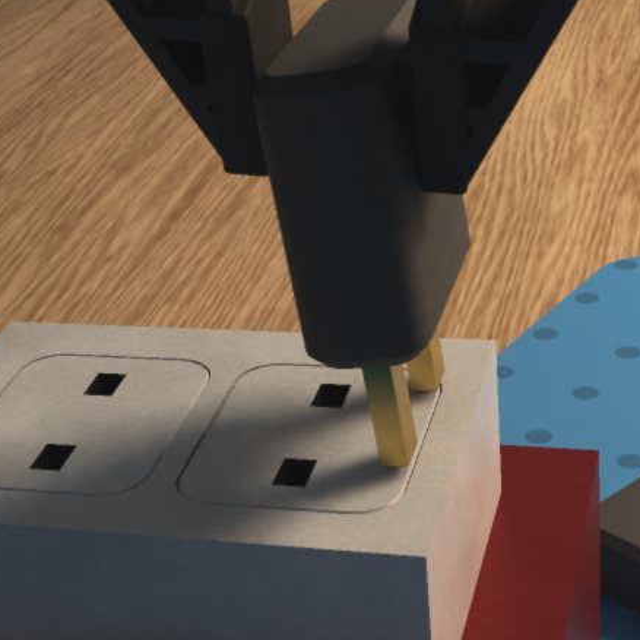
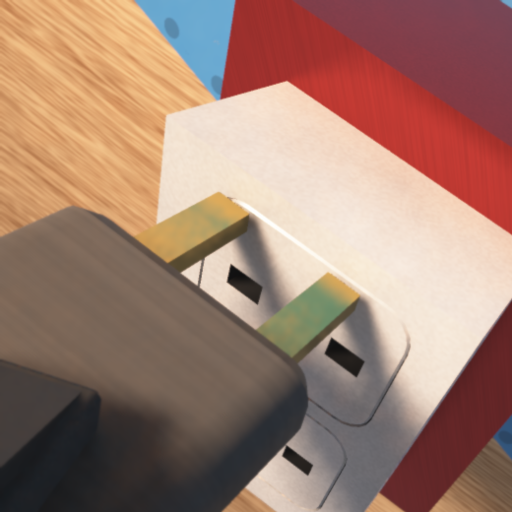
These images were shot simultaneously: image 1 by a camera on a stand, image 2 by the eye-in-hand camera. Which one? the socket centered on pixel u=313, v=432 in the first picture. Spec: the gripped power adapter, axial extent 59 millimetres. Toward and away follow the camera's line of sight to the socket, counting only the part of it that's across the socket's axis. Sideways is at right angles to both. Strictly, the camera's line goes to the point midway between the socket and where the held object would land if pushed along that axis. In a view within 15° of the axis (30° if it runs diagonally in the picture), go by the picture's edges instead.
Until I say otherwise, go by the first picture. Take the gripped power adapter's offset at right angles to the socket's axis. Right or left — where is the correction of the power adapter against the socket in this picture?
Left
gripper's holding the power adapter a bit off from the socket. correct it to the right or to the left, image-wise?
to the left
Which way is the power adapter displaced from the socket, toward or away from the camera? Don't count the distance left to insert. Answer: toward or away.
away
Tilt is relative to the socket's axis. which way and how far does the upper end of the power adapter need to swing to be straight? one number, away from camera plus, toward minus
-2°
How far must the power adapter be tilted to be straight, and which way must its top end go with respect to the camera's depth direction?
2 degrees, top end toward the camera
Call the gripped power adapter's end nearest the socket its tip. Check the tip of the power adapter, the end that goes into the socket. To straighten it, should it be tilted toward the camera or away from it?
Away from it
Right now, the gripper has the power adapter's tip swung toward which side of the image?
Right
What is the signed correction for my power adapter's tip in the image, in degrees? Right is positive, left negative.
-6°
